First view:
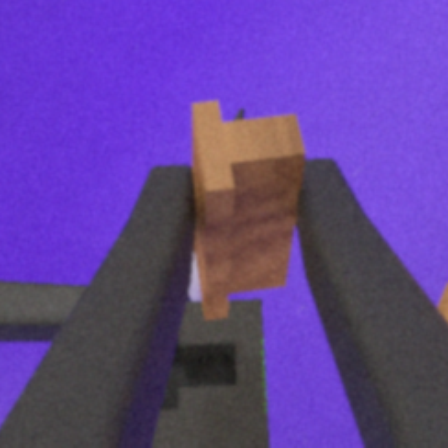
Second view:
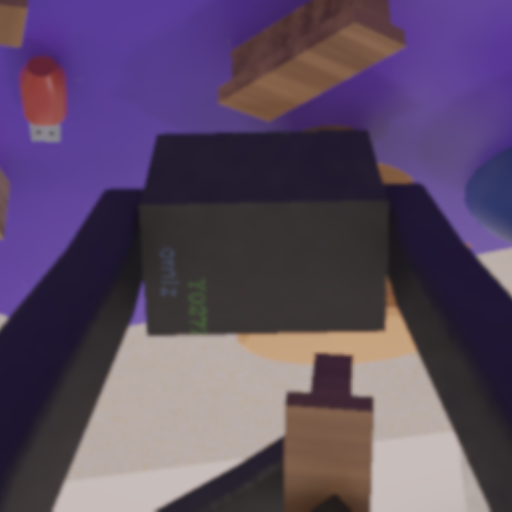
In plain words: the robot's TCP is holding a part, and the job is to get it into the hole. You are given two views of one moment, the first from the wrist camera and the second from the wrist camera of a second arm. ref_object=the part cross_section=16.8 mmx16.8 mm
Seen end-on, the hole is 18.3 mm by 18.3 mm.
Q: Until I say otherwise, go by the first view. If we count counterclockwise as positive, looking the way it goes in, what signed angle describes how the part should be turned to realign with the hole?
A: -7°
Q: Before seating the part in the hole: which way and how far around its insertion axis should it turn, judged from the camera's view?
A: clockwise 7°
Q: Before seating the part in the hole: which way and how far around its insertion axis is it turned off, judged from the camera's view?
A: counterclockwise 7°
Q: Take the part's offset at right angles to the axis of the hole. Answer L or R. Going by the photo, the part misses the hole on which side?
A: R
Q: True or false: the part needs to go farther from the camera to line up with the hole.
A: False
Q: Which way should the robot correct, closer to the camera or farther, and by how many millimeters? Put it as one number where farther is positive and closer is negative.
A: -6.6 mm
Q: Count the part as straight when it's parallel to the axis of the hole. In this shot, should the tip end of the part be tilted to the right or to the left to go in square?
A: It should be tilted to the right.
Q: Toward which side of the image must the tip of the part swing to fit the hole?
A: Right
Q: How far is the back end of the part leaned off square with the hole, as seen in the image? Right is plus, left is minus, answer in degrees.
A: 3°
